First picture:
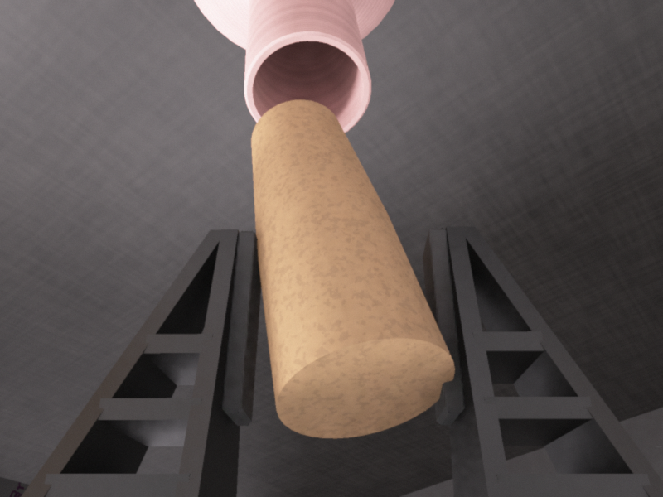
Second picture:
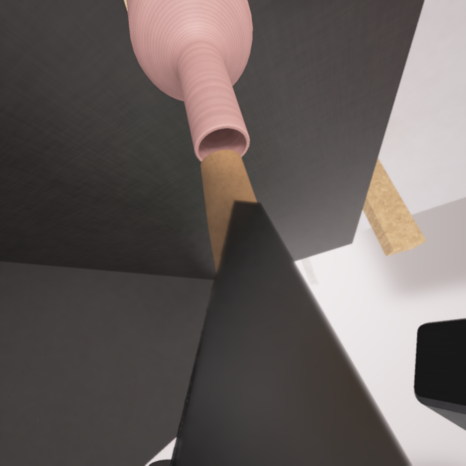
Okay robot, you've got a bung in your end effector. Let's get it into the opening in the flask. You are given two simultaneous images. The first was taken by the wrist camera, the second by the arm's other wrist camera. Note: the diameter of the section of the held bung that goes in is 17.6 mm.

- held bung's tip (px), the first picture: (297, 140)
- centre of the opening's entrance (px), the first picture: (308, 93)
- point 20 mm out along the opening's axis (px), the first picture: (315, 171)
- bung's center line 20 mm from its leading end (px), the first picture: (320, 226)
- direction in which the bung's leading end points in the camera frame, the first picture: [-0.20, -0.70, 0.68]
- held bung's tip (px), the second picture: (221, 162)
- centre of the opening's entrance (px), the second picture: (222, 148)
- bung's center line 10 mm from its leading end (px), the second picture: (227, 189)
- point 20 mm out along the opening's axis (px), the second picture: (235, 193)
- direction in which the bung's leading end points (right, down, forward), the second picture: [-0.22, -0.95, 0.23]
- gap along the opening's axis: 8.6 mm
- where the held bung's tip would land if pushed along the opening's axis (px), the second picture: (216, 143)
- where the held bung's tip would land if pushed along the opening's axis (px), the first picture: (295, 109)

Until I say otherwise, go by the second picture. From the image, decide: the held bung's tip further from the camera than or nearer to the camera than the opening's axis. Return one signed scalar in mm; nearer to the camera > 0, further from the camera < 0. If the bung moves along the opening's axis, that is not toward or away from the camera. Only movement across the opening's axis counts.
3.2

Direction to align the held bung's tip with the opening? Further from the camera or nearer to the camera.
further

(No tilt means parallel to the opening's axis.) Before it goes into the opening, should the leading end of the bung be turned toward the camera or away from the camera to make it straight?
away

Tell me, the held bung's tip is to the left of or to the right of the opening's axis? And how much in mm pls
left, 1.9 mm

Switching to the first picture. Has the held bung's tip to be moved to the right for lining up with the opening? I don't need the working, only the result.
yes

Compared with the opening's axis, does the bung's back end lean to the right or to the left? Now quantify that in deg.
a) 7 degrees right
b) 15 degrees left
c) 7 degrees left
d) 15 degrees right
a
